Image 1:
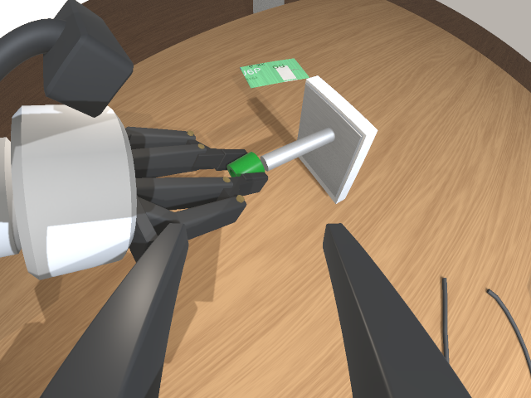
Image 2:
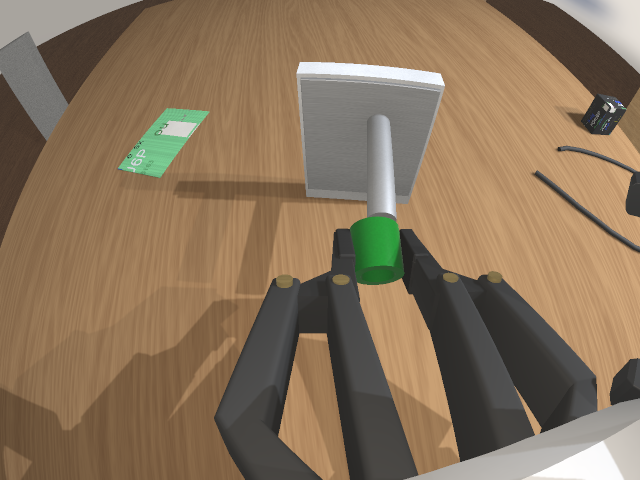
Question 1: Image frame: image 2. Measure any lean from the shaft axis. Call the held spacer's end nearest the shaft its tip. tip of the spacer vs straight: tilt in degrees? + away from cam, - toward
-3°
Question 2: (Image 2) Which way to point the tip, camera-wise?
Away from the camera.
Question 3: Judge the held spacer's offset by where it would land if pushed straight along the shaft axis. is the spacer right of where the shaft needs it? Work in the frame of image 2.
no
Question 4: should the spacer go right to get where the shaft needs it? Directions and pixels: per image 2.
yes
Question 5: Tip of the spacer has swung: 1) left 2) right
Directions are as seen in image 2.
1
